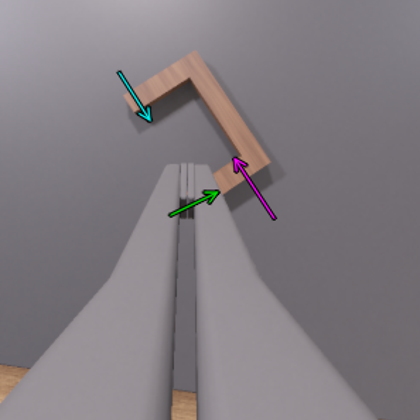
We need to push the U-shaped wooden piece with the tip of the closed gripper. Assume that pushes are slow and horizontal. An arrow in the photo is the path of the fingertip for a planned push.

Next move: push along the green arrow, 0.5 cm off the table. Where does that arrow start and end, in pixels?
From (170, 215) to (217, 192)

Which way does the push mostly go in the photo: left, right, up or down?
right

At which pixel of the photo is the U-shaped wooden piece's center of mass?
(205, 123)

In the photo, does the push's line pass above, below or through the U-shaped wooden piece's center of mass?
Below it

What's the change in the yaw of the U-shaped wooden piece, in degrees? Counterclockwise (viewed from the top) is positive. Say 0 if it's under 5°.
15
